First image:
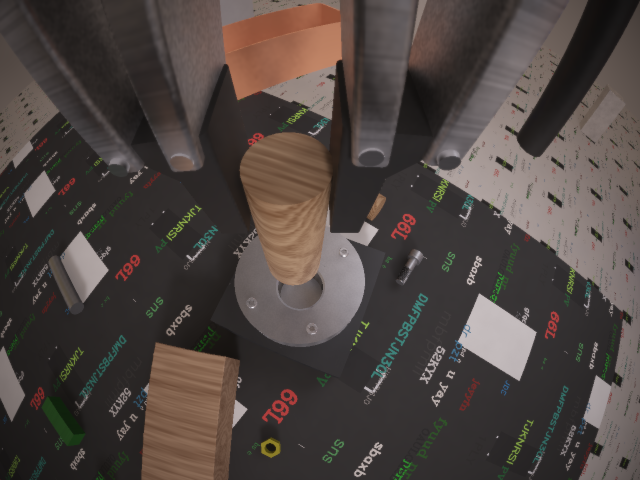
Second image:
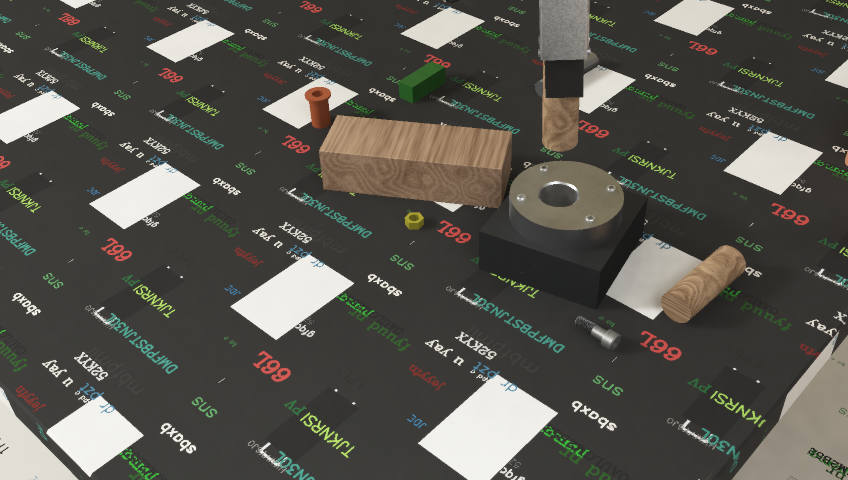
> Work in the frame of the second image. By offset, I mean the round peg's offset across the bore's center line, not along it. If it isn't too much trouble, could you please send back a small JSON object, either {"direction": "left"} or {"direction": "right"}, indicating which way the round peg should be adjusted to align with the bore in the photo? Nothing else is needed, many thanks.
{"direction": "right"}

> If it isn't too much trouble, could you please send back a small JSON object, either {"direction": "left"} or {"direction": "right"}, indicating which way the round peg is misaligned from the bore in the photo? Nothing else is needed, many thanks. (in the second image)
{"direction": "left"}

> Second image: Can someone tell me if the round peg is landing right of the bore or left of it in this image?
It's landing left of it.

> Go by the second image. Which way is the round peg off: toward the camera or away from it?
Away from the camera, 1.1 mm.

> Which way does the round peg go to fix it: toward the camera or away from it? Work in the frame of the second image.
Toward the camera, 1.1 mm.

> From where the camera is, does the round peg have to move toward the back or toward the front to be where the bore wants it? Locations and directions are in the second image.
front

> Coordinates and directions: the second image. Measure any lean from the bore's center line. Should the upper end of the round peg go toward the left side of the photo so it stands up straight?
No

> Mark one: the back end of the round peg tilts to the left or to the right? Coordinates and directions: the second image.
left

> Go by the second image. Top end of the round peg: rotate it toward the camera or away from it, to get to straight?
Away

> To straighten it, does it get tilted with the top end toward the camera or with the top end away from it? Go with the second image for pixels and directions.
Top away
